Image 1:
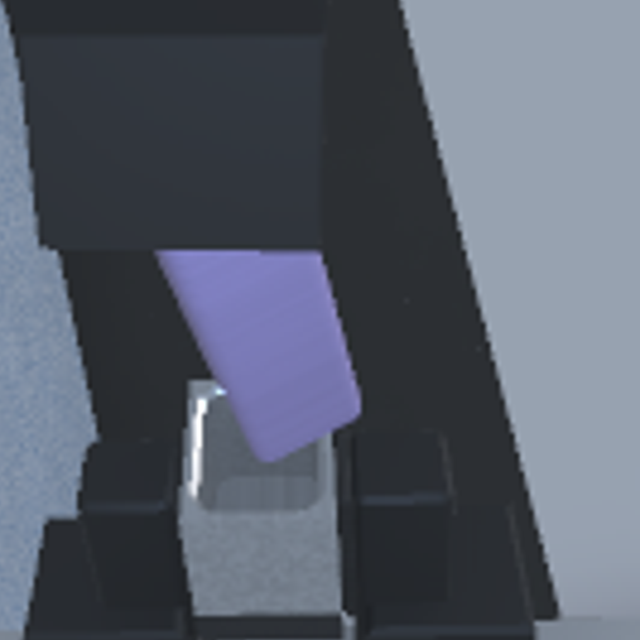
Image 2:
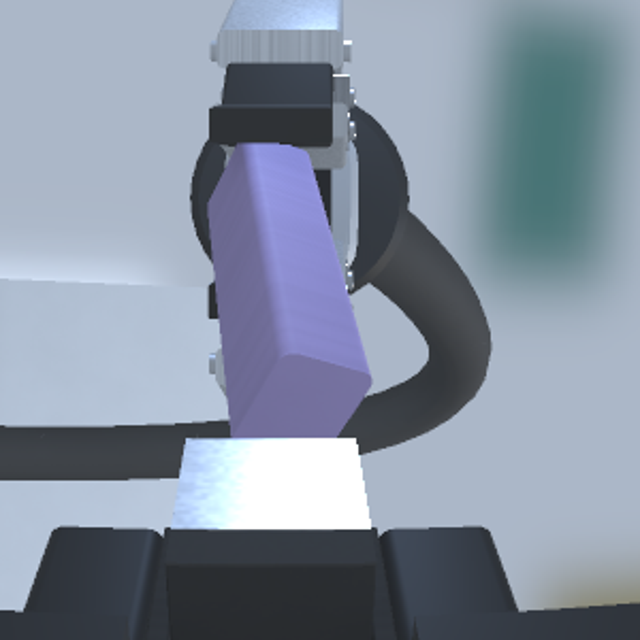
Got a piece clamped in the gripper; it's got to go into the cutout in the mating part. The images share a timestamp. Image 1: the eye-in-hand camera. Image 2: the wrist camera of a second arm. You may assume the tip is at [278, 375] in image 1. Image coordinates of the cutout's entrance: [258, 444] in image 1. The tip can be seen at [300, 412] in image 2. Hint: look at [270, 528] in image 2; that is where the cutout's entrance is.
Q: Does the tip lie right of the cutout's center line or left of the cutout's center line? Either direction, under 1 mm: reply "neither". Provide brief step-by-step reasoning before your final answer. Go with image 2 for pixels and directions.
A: Tip at [300, 412], cutout at [270, 528]
Gap along the axis ≈ 19.4 mm
Pushed straight in, it lands at [305, 483]
Its miss has a component of 35.8 px right
Scale that way ≈ 8.2 px/mm
Offset = 35.8 / 8.2 = 4.4 mm
Final answer: Right
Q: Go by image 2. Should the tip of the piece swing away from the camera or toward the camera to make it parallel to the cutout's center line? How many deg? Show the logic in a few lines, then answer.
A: Tip at [300, 412]
50 mm back along its center line: [264, 218]
If it were straight, that would be at [293, 294]
The difference has a component of 81.6 px toward the camera
At about 5.22 px/mm, that's 81.6 / 5.22 = 15.6 mm
Its back end leans asin(15.6 / 50) = 18° that way, so its tip points away from the camera
Final answer: Toward, 18°
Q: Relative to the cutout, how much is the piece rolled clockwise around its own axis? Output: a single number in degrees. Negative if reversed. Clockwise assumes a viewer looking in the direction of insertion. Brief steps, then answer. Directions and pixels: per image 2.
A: Across its tip, its midline runs from [254, 400] to [345, 424]
Matched to the cutout, that would run from [249, 416] to [351, 409]
So it's rolled about 24° counterclockwise
Final answer: -24
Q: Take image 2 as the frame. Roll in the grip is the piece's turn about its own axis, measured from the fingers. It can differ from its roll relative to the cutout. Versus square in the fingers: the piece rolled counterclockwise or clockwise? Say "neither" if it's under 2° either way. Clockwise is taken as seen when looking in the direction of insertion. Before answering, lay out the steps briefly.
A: Across its tip, its midline runs from [254, 400] to [345, 424]
Square in the fingers, that would run from [249, 414] to [351, 411]
So it's rolled about 21° counterclockwise
Final answer: Counterclockwise
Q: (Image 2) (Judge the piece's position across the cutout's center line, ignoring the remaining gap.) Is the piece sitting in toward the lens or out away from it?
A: in
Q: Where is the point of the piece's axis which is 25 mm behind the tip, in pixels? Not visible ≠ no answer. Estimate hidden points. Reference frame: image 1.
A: [238, 268]
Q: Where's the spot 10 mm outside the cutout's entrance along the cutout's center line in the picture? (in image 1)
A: [252, 392]
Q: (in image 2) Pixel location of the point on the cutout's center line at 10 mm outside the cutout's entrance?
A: [270, 487]
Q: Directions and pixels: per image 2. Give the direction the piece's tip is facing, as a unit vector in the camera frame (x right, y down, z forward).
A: [0.11, 0.59, -0.80]
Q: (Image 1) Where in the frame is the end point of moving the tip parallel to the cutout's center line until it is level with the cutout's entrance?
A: [289, 481]
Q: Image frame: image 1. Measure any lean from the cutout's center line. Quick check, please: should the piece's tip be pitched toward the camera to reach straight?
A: Yes
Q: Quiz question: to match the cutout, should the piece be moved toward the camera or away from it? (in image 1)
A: Away from it
